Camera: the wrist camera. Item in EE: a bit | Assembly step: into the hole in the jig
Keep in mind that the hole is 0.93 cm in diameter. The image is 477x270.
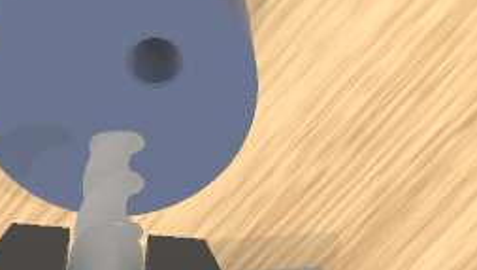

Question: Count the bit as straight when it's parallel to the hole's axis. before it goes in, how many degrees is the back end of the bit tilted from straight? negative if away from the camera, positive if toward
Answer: +12°
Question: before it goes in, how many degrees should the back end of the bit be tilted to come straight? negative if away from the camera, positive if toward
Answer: -12°
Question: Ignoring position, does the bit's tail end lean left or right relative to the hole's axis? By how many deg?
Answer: 0°
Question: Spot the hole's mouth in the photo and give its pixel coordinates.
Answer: (155, 62)
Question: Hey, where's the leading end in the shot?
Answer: (117, 143)
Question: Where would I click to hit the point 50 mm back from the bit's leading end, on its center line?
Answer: (107, 244)
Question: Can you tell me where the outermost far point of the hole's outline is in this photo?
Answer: (153, 84)
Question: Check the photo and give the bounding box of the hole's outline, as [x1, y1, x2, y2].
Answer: [130, 39, 179, 84]
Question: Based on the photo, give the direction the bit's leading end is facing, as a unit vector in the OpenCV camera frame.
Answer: [-0.06, -0.19, 0.98]
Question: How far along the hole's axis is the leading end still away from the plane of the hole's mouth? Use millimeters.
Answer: 35 mm
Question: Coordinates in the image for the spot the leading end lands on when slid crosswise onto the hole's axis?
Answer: (152, 148)
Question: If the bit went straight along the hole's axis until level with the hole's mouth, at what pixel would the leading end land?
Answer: (124, 57)
